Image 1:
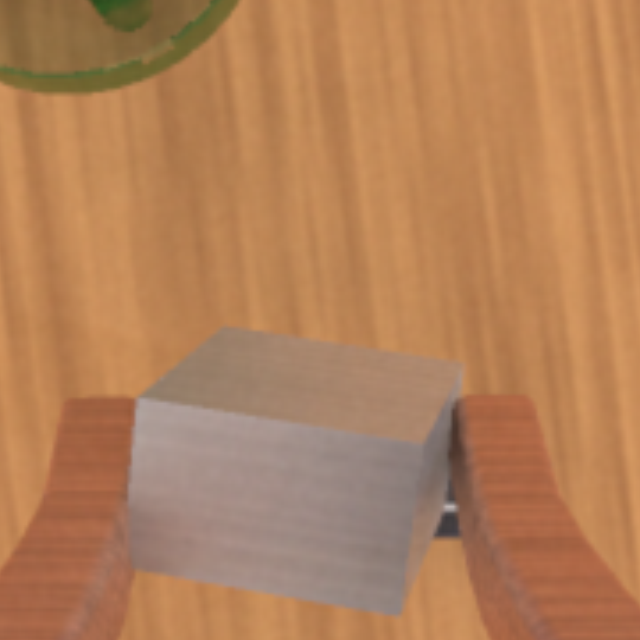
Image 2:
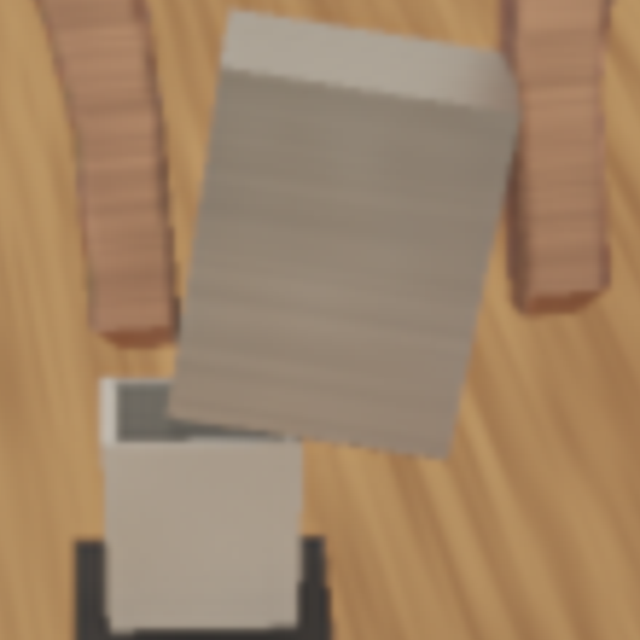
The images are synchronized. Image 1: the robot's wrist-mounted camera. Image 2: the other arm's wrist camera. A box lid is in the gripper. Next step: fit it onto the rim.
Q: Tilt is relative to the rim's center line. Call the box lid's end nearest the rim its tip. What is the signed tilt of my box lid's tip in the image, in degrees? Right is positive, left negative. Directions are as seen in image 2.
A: -7.5°
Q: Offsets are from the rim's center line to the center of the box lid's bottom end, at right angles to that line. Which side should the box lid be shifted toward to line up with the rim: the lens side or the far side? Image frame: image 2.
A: the far side
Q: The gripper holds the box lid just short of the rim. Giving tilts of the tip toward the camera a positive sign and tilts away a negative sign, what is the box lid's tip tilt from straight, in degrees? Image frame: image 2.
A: +16.6°
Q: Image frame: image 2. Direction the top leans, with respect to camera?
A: Away from the camera.
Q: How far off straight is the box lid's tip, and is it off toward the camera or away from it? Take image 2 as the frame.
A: 16.6°, toward the camera
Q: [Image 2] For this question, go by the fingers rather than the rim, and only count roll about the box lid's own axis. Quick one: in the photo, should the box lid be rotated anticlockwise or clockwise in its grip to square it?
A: It should be rotated anticlockwise in its grip.
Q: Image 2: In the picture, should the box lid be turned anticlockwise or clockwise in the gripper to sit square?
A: anticlockwise
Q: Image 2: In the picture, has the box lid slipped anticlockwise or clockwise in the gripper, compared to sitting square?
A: clockwise
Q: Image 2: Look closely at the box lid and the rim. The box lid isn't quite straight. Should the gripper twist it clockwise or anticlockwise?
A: anticlockwise
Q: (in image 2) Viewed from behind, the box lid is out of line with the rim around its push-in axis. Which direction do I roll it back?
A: Counterclockwise
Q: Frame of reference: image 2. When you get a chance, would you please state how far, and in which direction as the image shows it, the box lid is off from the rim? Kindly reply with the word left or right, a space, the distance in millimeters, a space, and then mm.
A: right 8.9 mm
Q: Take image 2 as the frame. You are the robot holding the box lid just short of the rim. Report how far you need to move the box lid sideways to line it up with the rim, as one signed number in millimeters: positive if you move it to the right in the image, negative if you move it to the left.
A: -8.9 mm
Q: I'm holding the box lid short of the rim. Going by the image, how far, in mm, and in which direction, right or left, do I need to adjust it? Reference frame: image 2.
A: 8.9 mm, left
